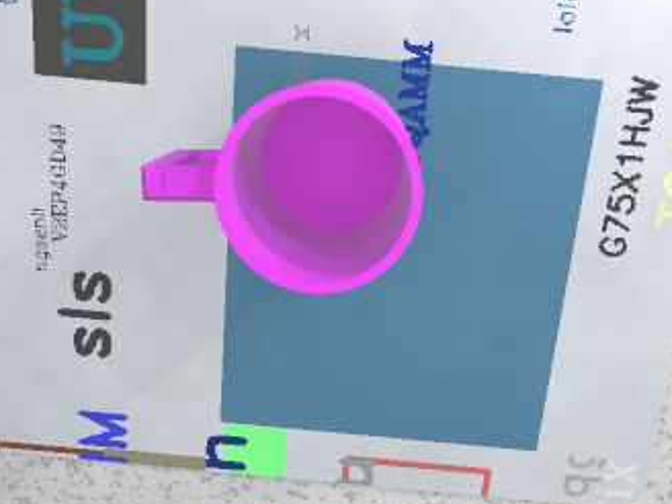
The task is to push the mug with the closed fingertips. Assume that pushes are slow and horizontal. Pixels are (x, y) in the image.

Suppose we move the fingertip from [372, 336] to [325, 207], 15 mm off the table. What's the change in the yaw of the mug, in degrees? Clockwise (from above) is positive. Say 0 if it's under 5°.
0
